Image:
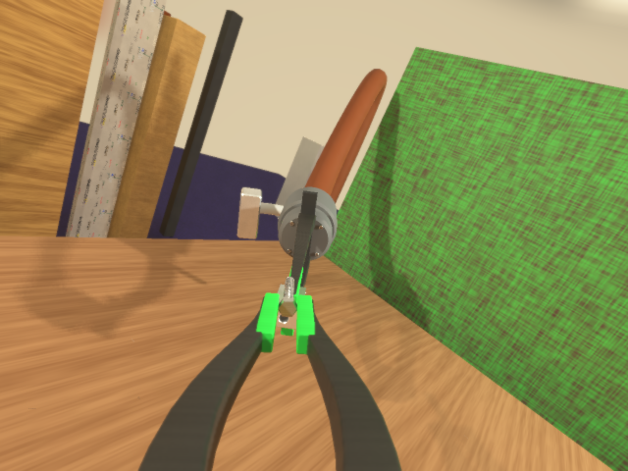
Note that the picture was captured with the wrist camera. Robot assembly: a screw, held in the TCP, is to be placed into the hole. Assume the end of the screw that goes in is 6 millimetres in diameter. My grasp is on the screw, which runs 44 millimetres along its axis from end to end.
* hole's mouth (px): (283, 318)
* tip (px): (289, 280)
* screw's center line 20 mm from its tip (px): (288, 292)
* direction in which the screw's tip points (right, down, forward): [-0.07, -0.20, 0.98]
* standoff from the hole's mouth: 7.6 mm
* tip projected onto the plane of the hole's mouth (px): (291, 276)
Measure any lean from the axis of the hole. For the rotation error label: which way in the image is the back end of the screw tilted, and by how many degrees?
Right, 4°
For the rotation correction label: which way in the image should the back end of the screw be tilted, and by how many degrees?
Left, 4°
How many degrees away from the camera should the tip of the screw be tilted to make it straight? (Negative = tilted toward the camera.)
-4°
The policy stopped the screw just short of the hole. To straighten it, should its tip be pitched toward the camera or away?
Its tip should be pitched toward the camera.
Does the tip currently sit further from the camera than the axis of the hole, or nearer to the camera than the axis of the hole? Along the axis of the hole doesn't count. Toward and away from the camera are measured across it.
nearer
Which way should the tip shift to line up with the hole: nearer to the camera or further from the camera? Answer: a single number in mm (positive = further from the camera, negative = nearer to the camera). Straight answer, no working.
32.4
